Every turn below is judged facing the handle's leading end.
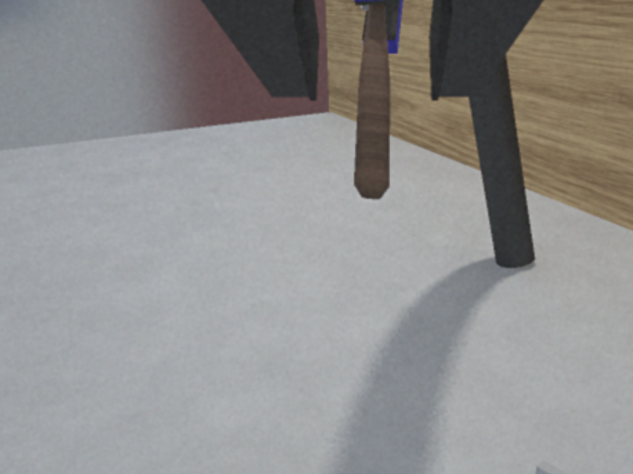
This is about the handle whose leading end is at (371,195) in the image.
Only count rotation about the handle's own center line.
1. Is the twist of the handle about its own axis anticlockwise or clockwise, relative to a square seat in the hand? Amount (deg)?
clockwise, 17.2°
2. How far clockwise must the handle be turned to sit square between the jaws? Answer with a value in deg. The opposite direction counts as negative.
-17.2
